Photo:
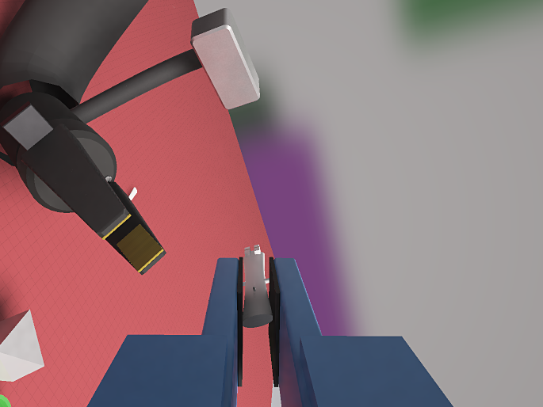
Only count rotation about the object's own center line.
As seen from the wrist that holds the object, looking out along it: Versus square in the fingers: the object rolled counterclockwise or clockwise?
counterclockwise
